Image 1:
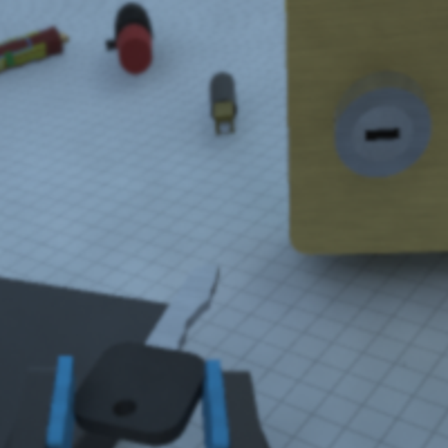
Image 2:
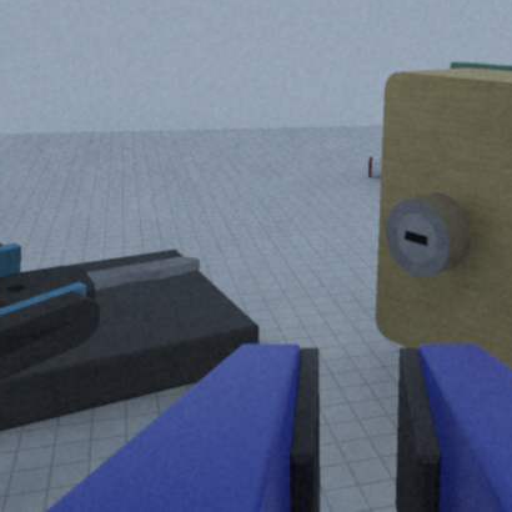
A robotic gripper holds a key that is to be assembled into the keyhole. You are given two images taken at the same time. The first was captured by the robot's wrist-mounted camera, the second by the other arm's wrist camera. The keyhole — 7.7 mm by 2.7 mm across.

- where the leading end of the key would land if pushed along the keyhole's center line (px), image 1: (236, 164)
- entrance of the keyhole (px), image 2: (416, 238)
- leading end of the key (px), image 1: (214, 269)
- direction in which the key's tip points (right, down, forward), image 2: [0.84, -0.10, 0.53]
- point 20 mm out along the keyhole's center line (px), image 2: (365, 254)
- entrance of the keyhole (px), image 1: (382, 134)
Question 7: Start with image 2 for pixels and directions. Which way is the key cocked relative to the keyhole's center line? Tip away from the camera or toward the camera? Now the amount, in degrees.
12° toward
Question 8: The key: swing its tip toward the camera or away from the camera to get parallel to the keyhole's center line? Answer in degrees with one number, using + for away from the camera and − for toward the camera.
12
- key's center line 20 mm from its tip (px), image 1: (177, 330)
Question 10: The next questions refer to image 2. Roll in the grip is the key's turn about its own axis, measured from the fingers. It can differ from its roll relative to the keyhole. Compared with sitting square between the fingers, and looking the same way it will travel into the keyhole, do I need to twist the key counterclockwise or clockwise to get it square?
clockwise
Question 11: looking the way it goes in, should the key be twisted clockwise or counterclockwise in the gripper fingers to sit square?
clockwise
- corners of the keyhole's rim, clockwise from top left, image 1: (365, 130), (400, 127), (399, 139), (364, 141)
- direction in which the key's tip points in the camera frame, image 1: [0.39, -0.66, 0.64]
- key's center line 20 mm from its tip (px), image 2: (119, 277)
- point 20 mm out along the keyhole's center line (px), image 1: (387, 175)
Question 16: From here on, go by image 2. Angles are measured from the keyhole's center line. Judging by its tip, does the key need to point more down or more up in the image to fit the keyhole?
up
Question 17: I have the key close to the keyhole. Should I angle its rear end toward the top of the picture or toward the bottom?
Bottom
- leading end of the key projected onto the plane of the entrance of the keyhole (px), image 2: (326, 228)
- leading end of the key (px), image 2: (198, 263)
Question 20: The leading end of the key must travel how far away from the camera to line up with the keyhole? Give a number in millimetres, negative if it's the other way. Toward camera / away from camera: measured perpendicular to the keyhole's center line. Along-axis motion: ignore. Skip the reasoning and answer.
-33.1
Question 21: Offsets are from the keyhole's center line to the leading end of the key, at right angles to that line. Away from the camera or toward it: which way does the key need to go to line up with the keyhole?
toward
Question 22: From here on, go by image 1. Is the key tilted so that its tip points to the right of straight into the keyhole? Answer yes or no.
yes
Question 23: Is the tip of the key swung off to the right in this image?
Yes.
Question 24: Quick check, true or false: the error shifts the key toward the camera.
False
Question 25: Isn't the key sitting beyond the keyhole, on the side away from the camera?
Yes
